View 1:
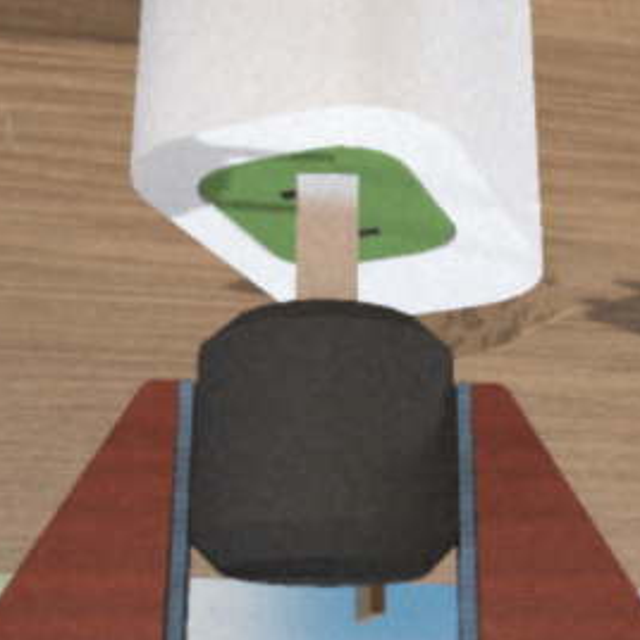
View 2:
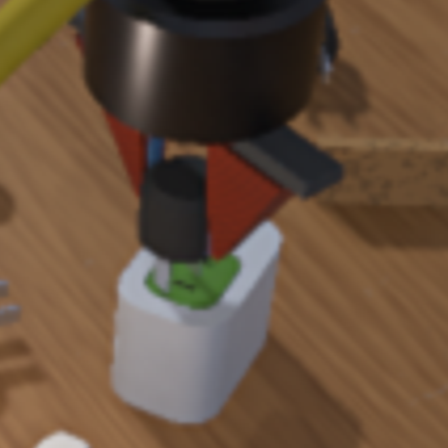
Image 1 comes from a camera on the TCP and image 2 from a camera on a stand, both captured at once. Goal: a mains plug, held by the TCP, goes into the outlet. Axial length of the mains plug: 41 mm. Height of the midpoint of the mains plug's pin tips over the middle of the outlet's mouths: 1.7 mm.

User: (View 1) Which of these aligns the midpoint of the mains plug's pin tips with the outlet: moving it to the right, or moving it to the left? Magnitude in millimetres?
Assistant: 0.5 mm right

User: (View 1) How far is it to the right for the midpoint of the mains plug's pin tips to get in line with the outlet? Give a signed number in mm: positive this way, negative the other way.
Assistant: 0.5
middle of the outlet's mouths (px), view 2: [193, 273]

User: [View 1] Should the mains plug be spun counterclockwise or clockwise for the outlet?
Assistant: Counterclockwise

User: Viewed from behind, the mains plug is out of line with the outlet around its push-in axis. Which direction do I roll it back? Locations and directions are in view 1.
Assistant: Counterclockwise
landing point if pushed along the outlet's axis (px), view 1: [327, 186]
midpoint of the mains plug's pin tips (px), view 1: [327, 200]
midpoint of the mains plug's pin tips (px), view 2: [177, 279]
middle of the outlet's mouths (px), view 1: [331, 214]
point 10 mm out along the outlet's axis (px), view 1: [331, 294]
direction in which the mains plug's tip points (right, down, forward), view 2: [-0.01, 0.73, 0.69]

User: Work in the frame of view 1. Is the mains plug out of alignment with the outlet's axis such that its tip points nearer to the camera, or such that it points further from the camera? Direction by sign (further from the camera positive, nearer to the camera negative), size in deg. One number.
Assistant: 0
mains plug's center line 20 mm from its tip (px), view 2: [182, 230]
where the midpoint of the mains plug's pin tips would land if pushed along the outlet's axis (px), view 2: [177, 283]
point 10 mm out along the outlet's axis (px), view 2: [196, 249]
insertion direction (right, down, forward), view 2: [-0.01, 0.73, 0.69]

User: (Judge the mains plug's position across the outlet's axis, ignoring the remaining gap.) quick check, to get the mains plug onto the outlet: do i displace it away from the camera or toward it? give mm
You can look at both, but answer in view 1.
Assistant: away from the camera, 7.0 mm
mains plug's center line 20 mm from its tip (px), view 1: [325, 374]
